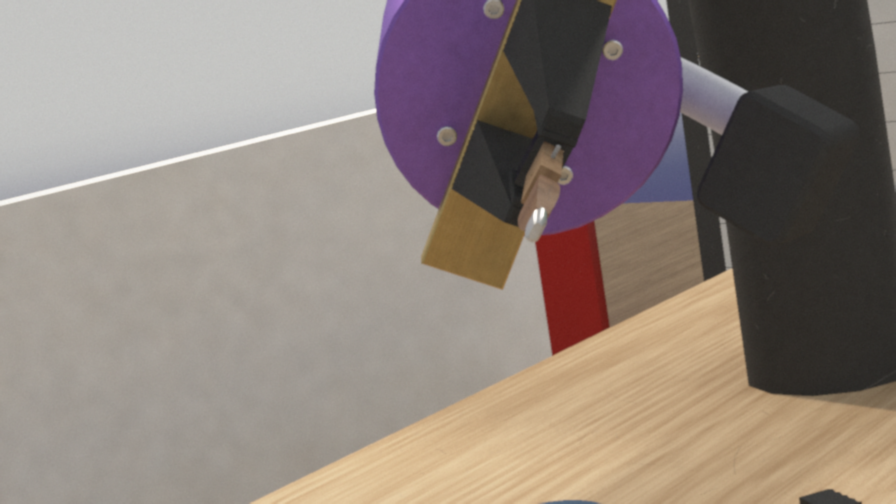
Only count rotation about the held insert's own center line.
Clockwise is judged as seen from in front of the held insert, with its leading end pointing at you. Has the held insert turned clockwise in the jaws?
Yes
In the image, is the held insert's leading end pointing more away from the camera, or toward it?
Toward
